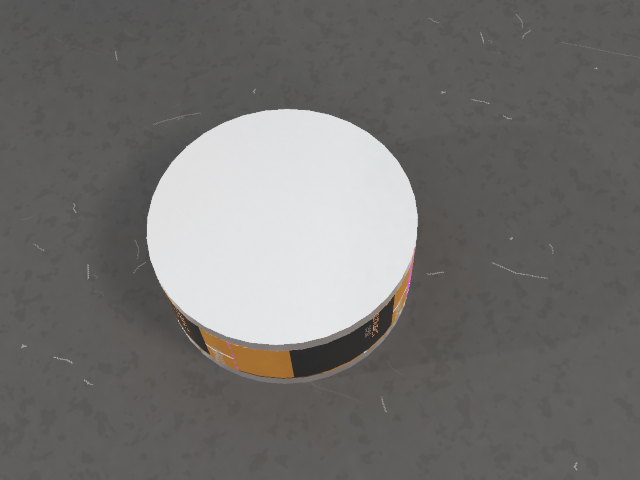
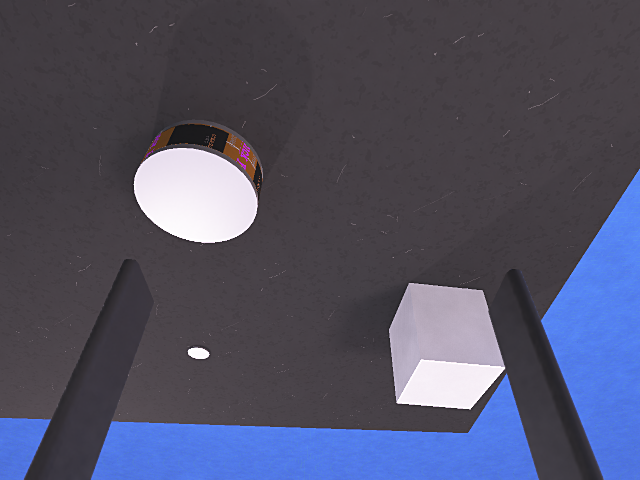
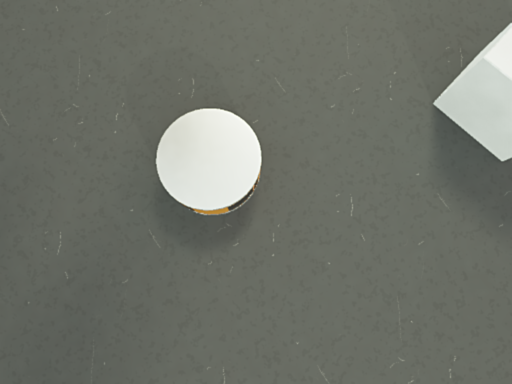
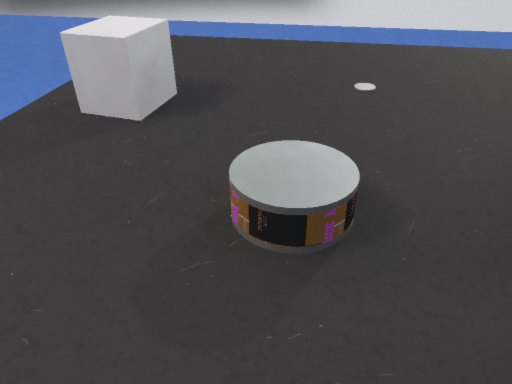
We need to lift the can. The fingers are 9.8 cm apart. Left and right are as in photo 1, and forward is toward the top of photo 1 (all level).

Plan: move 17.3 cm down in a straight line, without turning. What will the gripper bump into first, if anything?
Nothing
